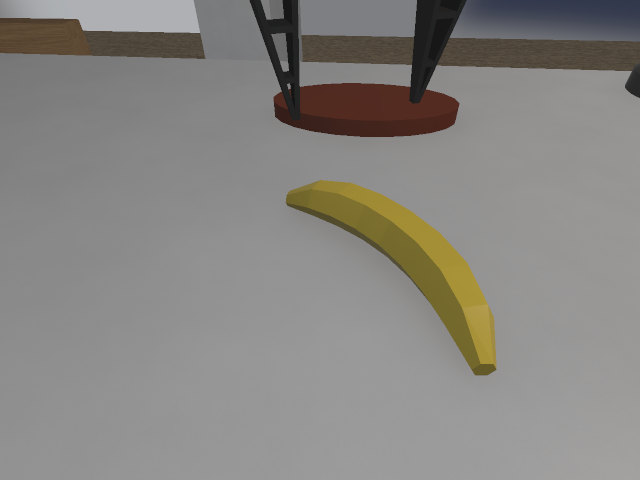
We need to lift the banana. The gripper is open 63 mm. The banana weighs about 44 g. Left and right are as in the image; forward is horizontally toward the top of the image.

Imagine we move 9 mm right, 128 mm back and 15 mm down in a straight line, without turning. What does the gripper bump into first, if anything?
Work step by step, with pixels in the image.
Path of the gripper's tip: [357, 109] to [419, 329]
Height above the table: 53 mm to 38 mm
Nothing is in the way.
Answer: Nothing
